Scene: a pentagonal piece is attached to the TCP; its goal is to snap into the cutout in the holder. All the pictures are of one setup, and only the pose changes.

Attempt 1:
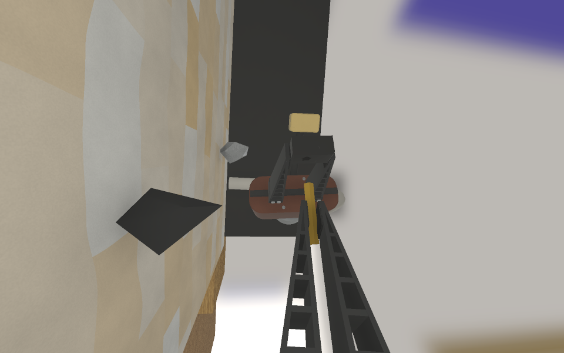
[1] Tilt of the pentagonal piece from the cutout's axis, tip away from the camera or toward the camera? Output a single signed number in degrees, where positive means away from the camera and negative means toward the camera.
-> 0

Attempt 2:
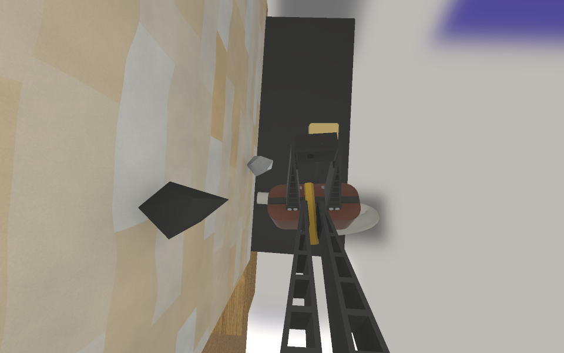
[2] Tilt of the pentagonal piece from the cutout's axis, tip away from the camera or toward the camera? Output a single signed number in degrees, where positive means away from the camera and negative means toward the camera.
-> -8

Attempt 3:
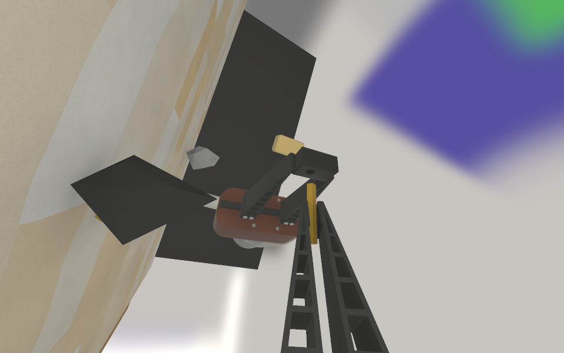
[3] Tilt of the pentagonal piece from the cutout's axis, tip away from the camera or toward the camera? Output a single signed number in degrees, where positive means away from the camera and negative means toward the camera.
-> -1

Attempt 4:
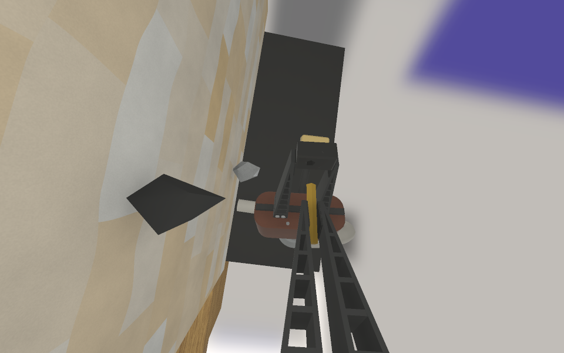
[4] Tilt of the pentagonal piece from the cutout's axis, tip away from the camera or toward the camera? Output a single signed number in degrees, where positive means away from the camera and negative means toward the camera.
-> 0
